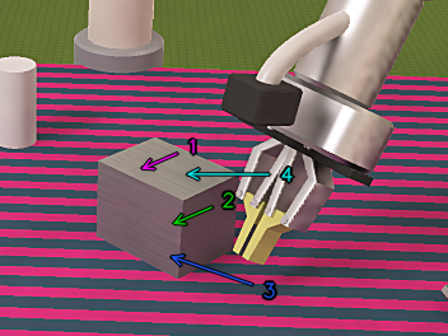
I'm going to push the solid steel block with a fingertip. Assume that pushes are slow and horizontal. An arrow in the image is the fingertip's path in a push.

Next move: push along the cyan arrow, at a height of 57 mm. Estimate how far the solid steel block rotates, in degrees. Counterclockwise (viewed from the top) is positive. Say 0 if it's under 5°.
-9
